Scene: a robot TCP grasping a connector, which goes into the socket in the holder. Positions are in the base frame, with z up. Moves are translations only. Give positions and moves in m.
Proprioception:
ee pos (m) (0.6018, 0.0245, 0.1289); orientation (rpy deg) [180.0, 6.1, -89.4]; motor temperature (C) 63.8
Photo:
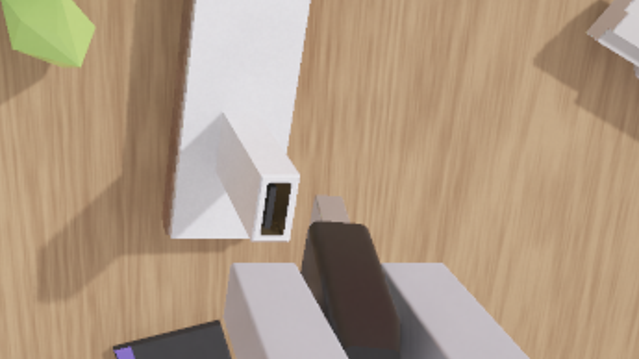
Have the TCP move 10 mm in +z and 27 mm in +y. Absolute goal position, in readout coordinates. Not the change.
(0.6018, 0.0515, 0.1389)
